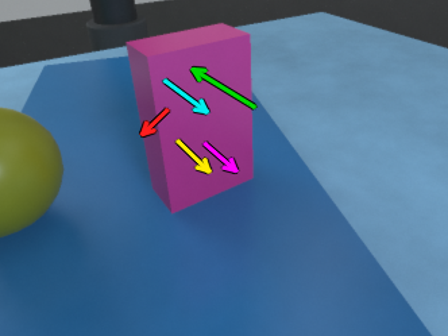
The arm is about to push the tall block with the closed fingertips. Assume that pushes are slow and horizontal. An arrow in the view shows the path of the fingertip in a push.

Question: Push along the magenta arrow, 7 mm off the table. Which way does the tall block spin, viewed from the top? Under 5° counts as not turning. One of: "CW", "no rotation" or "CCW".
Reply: CW
